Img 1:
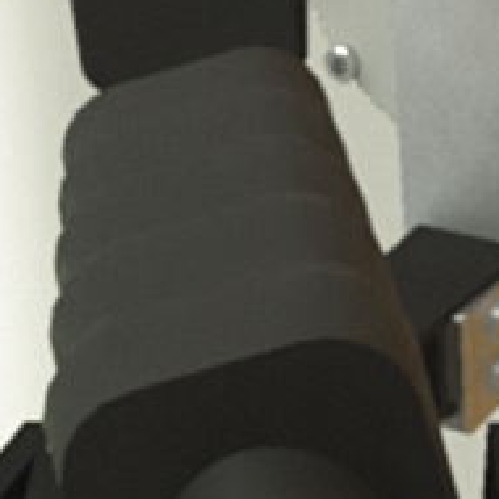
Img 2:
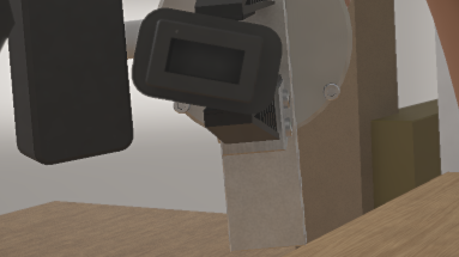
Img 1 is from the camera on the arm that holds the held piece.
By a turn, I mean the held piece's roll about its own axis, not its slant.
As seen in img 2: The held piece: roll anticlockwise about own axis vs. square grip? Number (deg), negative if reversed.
-16

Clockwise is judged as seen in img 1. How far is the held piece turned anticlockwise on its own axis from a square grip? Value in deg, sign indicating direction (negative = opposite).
+16

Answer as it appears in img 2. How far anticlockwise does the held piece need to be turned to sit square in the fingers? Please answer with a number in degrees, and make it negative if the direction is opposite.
+16

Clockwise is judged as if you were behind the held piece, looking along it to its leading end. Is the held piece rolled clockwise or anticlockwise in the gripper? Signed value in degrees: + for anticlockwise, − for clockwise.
+16
